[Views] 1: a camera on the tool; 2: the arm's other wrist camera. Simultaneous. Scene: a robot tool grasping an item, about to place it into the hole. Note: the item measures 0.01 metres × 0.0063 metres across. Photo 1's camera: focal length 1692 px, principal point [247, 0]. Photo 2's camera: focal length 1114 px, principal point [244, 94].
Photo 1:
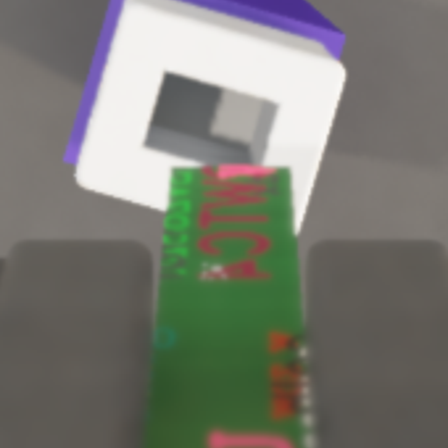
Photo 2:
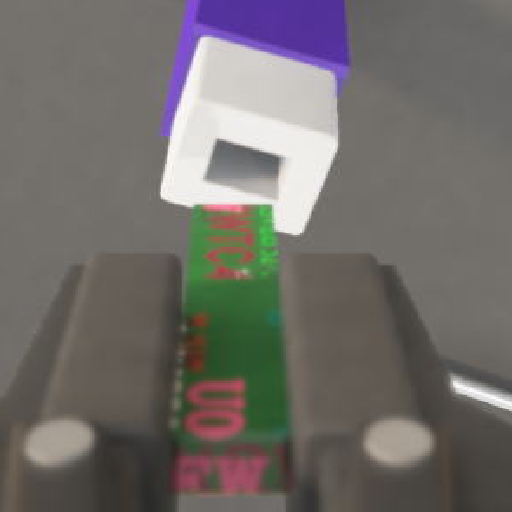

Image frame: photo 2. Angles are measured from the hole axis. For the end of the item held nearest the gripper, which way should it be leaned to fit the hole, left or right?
left
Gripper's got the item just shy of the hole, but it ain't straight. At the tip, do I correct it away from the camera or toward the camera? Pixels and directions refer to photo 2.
Toward
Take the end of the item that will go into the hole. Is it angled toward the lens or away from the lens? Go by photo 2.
Away from the lens
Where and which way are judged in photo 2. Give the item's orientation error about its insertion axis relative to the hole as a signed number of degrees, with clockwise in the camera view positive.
-17°
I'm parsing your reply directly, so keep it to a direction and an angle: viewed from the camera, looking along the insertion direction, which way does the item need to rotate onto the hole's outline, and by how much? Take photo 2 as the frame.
clockwise 17°
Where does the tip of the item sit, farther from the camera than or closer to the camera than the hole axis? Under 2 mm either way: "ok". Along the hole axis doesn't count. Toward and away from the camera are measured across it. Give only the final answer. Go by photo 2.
closer
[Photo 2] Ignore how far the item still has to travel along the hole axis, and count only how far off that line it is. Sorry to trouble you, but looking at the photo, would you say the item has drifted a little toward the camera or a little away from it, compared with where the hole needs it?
toward
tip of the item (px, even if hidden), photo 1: [230, 197]
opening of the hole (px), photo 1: [210, 125]
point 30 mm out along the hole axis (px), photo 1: [222, 184]
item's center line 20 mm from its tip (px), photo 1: [229, 310]
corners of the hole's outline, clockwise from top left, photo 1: [163, 69], [280, 103], [257, 180], [140, 147]
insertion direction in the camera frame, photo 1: [-0.05, -0.08, 1.00]
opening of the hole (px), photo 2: [248, 170]
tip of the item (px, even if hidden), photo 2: [233, 225]
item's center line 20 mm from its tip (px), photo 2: [232, 299]
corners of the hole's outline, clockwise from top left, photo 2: [217, 138], [294, 159], [278, 202], [202, 181]
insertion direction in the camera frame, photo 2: [0.04, -0.50, 0.86]
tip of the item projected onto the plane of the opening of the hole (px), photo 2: [240, 149]
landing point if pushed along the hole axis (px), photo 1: [222, 161]
